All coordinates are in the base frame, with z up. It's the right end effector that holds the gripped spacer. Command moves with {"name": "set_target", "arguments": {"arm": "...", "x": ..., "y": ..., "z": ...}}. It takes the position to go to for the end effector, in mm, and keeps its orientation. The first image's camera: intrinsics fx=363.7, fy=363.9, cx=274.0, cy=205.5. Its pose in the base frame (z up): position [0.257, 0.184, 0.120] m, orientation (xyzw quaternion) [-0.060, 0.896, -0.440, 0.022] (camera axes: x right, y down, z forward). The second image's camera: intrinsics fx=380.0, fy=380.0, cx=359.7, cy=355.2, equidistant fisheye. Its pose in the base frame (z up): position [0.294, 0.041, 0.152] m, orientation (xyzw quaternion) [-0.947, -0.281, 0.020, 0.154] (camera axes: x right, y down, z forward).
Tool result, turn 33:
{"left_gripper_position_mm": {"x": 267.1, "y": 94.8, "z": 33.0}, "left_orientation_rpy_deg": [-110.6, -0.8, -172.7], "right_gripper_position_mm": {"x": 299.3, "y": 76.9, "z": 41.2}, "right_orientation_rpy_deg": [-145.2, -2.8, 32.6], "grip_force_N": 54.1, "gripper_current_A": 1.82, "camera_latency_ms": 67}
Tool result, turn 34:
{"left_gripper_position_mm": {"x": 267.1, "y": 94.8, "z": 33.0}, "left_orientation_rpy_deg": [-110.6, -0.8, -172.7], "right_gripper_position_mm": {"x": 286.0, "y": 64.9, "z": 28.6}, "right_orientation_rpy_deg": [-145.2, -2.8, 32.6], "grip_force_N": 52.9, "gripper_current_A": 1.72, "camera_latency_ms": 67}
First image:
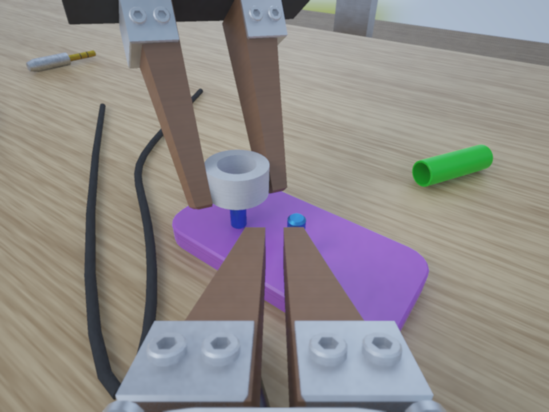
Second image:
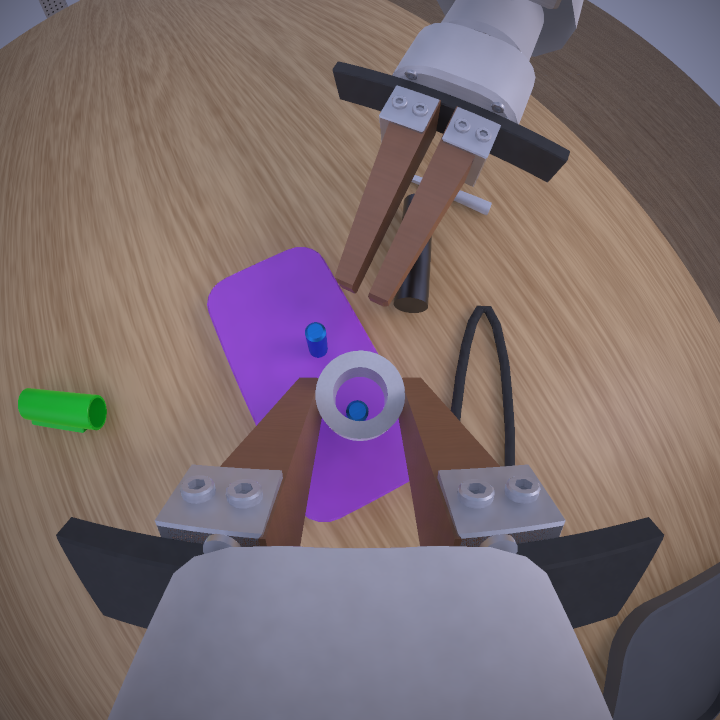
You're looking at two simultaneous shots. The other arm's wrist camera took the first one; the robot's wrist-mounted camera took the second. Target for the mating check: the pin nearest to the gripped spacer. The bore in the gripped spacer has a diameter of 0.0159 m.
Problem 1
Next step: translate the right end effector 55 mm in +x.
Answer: {"name": "set_target", "arguments": {"arm": "right", "x": 341.0, "y": 64.9, "z": 28.6}}

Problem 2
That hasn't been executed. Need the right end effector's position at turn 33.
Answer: {"x": 299.3, "y": 76.9, "z": 41.2}

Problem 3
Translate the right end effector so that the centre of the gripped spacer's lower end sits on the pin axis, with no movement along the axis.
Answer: {"name": "set_target", "arguments": {"arm": "right", "x": 287.1, "y": 61.9, "z": 28.6}}
